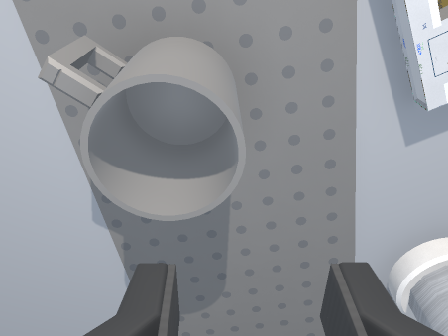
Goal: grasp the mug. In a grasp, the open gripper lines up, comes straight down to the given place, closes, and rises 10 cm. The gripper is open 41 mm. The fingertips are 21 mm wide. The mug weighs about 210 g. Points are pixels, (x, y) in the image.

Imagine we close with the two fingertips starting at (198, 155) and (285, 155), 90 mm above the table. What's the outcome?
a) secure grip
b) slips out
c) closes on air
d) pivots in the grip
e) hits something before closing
c
